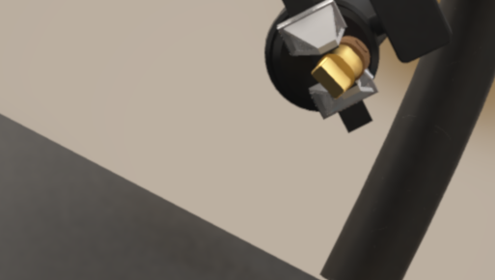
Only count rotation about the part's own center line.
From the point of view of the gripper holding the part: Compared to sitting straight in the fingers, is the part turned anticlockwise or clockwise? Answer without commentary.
Clockwise
